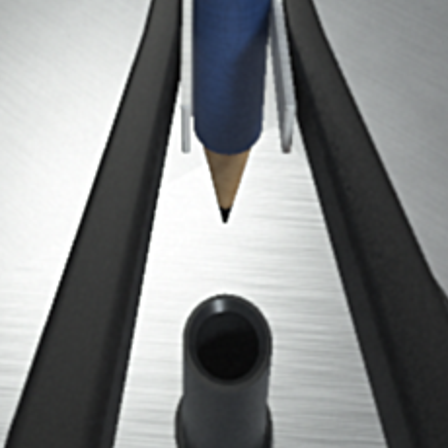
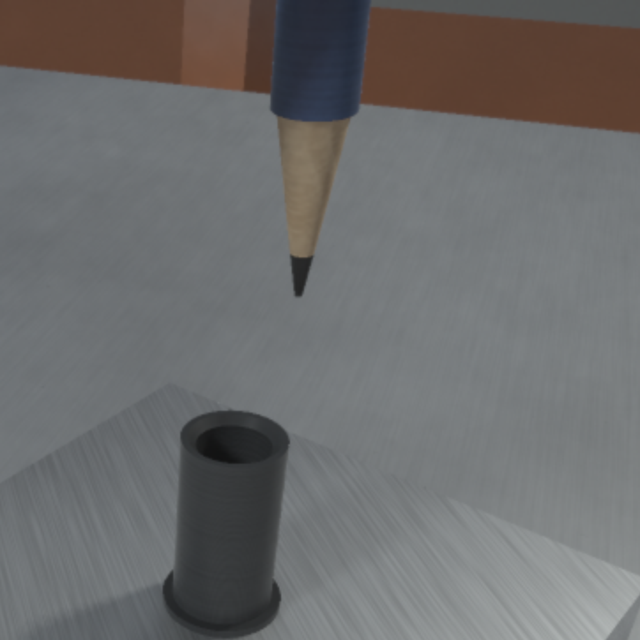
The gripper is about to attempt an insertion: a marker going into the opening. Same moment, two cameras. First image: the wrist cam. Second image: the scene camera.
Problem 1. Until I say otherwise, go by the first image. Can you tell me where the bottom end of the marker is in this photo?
(224, 221)
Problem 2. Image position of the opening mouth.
(227, 340)
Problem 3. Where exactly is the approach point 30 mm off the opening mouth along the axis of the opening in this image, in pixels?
(231, 258)
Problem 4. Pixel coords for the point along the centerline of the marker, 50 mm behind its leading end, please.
(229, 57)
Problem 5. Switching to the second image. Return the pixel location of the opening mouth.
(234, 438)
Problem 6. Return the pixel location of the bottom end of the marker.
(298, 295)
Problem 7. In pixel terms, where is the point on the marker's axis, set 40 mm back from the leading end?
(319, 52)
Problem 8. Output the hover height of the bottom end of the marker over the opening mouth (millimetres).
26.7 mm
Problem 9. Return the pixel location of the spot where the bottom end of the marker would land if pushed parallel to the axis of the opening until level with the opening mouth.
(283, 427)
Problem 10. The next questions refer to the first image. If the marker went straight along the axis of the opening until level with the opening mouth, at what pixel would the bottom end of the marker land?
(222, 293)
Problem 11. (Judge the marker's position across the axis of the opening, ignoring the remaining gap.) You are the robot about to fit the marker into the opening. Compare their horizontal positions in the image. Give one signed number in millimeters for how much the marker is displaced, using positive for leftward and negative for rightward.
+1.6 mm
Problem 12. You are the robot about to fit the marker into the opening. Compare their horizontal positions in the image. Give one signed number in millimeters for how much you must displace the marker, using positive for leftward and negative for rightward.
-1.6 mm
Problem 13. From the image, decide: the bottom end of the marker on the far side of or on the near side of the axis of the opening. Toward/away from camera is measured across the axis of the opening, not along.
far side
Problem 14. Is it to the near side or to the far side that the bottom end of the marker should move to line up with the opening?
near side
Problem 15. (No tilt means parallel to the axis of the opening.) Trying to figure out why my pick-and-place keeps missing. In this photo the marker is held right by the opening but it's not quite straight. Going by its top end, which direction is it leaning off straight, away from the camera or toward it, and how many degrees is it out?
Toward the camera, 2°
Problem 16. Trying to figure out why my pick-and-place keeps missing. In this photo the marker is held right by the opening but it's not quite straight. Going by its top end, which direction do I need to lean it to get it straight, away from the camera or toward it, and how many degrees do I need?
Away from the camera, 2°
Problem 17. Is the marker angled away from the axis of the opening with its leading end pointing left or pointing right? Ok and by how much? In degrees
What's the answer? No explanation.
0 degrees
